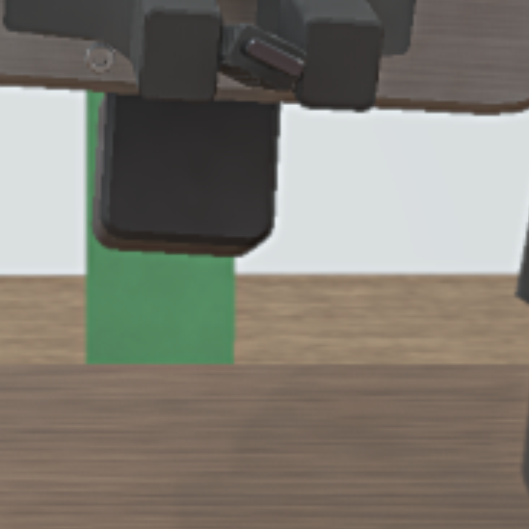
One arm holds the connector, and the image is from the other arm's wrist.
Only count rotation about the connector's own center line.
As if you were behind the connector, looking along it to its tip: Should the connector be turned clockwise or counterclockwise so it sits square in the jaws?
clockwise
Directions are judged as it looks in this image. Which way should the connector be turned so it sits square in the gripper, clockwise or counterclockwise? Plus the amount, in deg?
counterclockwise, 23°
